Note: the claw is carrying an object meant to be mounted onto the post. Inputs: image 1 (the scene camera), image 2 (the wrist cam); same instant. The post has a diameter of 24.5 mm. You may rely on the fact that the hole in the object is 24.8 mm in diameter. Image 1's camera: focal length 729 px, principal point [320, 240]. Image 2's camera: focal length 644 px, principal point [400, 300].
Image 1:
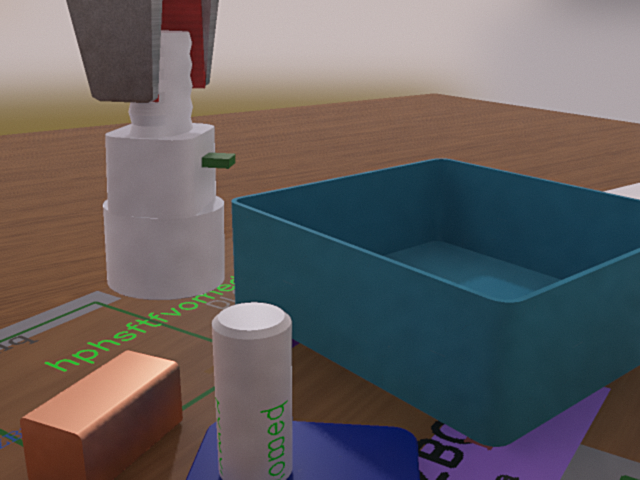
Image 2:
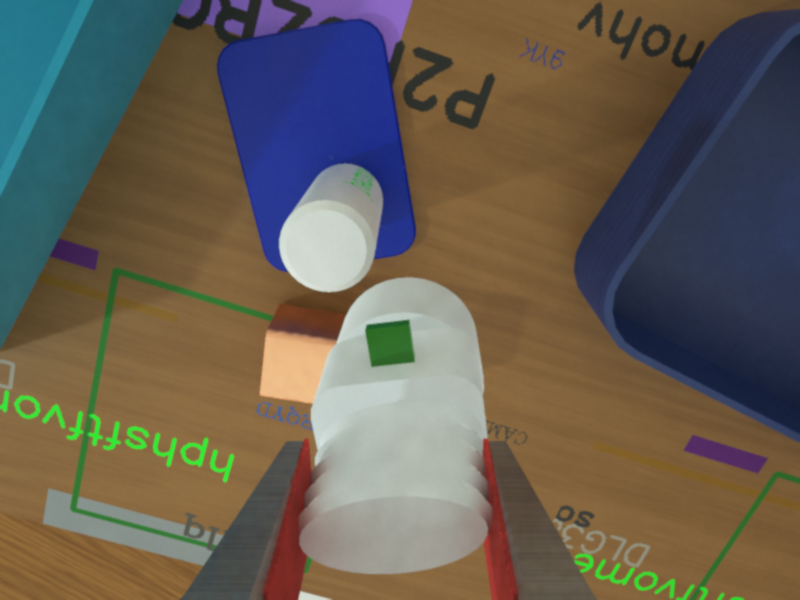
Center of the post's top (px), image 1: [251, 315]
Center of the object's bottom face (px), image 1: [166, 279]
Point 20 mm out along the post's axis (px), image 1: [249, 254]
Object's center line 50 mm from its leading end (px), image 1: [161, 98]
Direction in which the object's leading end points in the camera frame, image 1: [-0.03, 0.96, 0.29]
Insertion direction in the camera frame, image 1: [0.00, 0.95, 0.32]
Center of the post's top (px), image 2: [326, 249]
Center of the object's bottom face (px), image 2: [408, 341]
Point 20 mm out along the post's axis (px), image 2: [315, 275]
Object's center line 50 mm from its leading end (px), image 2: [398, 465]
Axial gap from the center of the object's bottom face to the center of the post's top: 18.4 mm
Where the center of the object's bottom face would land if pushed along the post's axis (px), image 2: [409, 311]
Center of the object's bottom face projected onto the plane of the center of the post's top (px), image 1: [170, 338]

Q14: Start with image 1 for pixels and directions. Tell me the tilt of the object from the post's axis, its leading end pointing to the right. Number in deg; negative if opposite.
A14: -1.9

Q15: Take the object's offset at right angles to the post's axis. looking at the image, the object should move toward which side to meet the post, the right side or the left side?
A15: the right side

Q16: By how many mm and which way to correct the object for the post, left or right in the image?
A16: 24.0 mm right

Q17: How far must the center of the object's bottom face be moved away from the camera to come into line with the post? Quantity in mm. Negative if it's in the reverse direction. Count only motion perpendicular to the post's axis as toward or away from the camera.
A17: 12.4

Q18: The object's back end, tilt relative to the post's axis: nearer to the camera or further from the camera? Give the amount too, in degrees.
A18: Further, 1.2°

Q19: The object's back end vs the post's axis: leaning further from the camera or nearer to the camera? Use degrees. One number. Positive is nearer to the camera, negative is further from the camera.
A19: -1.2

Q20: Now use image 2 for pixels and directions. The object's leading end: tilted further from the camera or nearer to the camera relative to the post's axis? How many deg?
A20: Further, 0.9°

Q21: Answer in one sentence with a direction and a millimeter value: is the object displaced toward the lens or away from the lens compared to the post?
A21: It is displaced 12.7 mm away from the lens.
